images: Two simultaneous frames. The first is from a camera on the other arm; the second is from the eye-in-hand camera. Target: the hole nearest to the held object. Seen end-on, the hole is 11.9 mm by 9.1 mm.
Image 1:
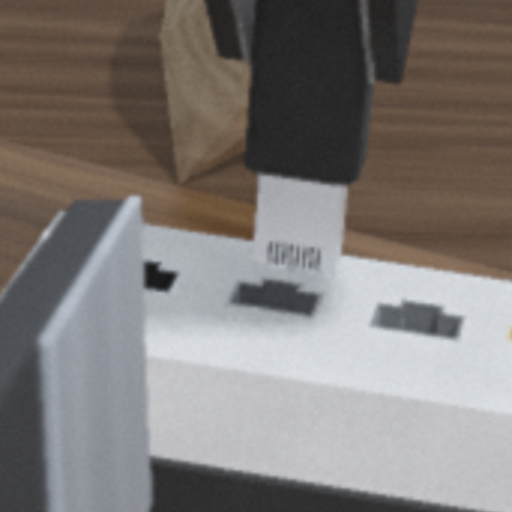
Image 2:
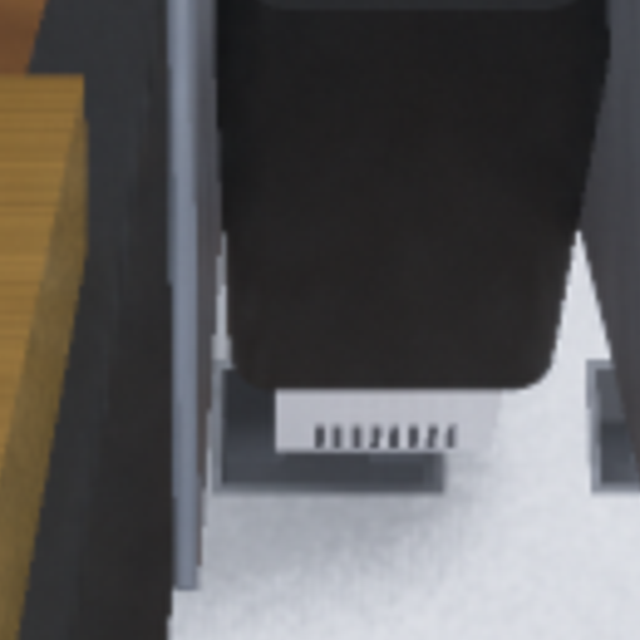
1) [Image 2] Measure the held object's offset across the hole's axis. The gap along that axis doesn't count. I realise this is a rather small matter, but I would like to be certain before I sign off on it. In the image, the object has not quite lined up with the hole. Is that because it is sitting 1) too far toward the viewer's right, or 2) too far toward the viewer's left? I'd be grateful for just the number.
1
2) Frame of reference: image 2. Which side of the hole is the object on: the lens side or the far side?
the lens side
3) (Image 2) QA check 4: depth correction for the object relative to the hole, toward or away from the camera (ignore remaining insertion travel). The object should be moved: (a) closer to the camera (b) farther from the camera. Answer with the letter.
b
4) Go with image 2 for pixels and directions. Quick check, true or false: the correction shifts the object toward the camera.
False
